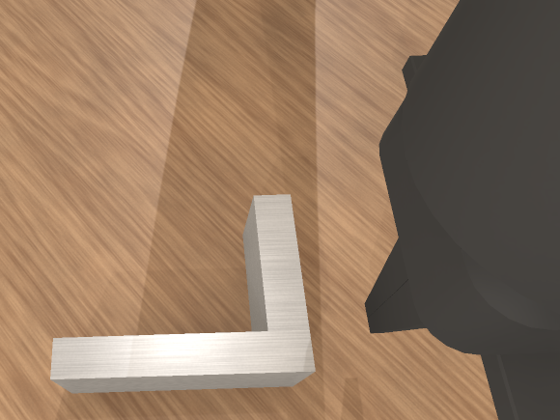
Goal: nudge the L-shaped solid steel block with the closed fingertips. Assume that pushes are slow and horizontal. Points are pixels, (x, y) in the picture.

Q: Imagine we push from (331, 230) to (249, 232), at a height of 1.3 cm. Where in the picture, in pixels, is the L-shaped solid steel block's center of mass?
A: (217, 328)

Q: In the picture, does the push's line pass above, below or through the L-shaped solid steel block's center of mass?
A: Above it

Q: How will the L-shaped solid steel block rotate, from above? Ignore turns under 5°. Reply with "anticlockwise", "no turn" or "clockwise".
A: anticlockwise
